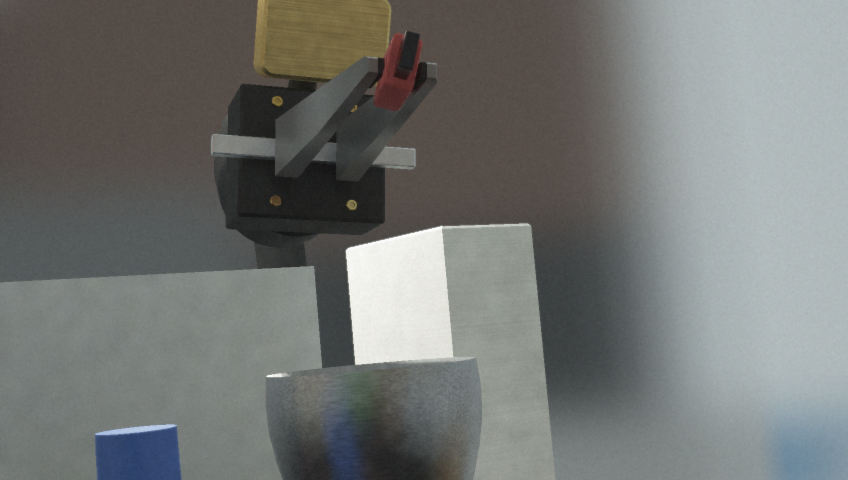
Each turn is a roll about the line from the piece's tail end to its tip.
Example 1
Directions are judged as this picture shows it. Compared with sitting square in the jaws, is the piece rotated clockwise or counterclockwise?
clockwise
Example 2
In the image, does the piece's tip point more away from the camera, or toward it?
toward
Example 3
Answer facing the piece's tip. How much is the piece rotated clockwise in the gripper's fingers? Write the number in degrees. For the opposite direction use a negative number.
+12.1
